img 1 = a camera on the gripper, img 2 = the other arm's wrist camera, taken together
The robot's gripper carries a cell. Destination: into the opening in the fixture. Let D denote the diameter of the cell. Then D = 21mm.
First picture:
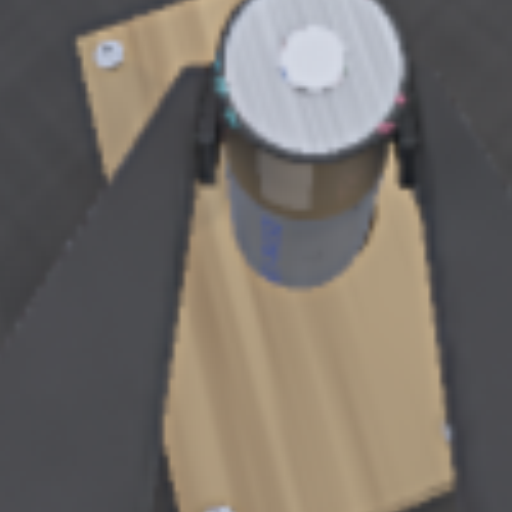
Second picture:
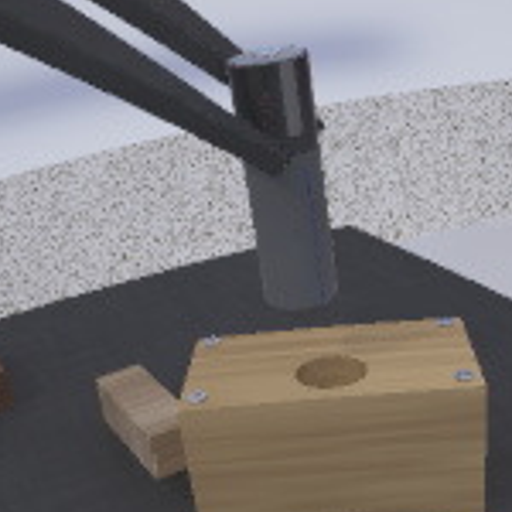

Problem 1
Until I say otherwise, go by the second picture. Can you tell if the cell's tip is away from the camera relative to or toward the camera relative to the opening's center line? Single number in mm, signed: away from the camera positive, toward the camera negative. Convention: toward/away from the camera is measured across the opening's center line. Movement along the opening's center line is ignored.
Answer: 2.4
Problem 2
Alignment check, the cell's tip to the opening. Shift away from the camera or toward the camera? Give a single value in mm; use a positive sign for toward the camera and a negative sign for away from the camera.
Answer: 2.4
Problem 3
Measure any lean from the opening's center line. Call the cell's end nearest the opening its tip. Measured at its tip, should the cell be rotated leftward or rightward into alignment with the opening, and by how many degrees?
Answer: Leftward, 2°
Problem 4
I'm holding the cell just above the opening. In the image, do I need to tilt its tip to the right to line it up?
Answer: No
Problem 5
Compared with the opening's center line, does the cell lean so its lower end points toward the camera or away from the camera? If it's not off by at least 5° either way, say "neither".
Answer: away
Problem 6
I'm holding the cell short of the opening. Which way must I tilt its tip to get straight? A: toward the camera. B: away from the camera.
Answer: A
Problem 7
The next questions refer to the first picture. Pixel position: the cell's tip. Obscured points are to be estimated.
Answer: (299, 214)
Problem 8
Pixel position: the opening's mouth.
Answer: (314, 204)
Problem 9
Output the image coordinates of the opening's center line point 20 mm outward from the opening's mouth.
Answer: (303, 176)
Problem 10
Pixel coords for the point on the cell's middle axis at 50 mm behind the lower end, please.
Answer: (308, 117)
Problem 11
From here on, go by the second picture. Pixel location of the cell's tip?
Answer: (301, 293)
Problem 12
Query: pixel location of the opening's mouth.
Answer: (331, 371)
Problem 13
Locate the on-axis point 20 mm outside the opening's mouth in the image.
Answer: (325, 309)
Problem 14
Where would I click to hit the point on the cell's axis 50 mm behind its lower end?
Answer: (277, 127)
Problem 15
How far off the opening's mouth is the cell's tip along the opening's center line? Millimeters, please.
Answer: 24.8 mm
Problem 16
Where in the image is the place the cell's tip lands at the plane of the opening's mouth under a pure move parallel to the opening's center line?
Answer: (309, 370)
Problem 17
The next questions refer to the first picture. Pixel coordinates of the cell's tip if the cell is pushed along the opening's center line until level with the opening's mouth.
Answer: (314, 246)
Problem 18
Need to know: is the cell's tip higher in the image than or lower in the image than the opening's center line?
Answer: lower
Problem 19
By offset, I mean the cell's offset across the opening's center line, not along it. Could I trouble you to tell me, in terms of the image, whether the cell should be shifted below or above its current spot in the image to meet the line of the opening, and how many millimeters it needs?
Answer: Above, 6.8 mm
